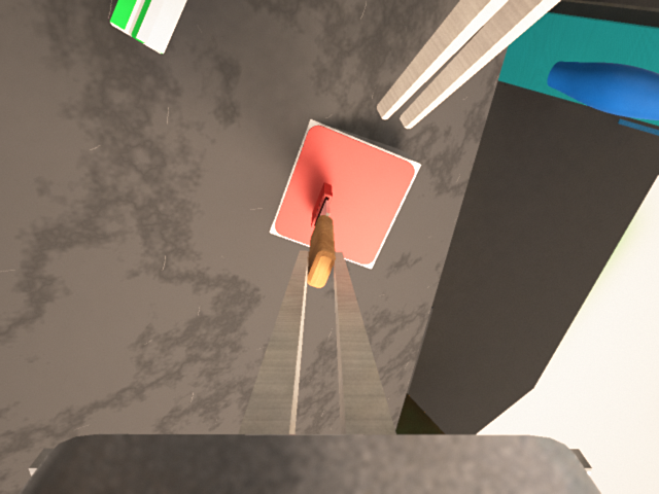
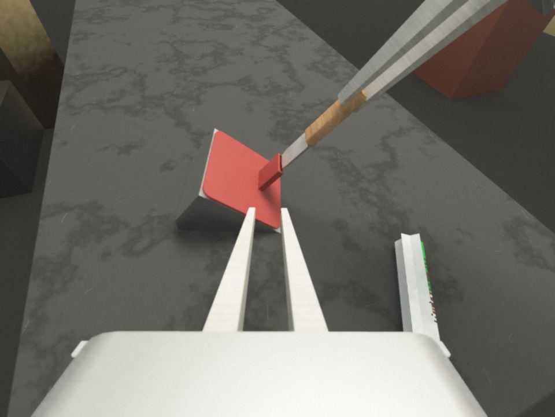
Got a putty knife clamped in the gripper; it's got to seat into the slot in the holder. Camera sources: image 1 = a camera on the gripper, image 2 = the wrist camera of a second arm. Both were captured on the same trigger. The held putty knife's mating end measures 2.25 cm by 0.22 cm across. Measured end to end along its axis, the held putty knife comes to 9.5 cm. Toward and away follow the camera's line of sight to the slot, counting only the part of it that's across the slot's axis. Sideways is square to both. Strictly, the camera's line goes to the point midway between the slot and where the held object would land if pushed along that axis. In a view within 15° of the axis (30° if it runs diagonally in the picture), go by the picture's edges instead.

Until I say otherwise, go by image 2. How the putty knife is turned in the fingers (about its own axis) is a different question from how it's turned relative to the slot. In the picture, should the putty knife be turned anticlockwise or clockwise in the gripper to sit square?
anticlockwise
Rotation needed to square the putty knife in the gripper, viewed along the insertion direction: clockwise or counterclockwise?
Counterclockwise
